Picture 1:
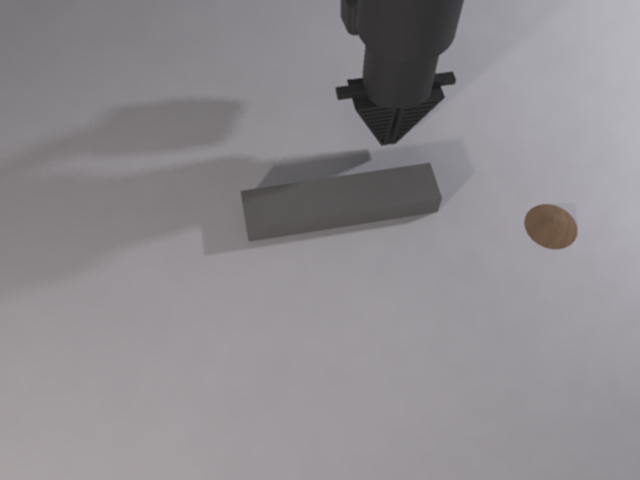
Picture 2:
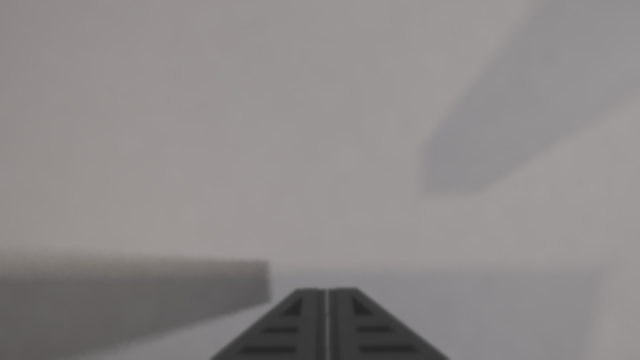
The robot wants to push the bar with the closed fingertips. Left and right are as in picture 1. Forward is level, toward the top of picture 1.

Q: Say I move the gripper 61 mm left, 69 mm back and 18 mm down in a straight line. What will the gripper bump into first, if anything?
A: The bar
